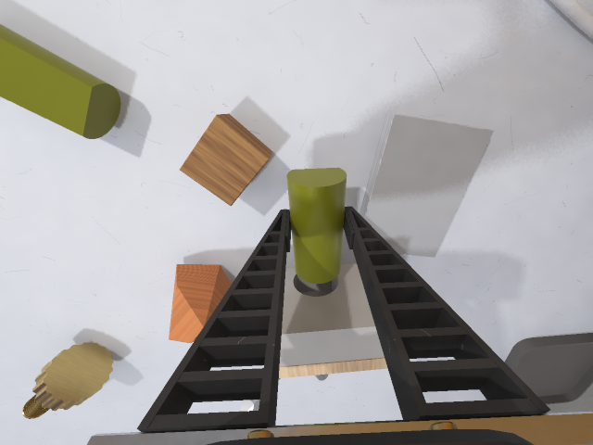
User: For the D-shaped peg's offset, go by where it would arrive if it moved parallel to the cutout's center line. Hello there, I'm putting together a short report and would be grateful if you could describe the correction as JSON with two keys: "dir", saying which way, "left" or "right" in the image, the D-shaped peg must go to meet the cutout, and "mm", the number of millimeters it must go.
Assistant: {"dir": "left", "mm": 1.5}
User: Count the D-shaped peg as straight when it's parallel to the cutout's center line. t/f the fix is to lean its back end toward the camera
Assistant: false
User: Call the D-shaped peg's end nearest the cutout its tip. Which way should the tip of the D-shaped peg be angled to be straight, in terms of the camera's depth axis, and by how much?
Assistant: Toward the camera, 7°
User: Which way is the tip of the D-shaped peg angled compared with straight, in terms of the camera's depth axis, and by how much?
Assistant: Away from the camera, 7°
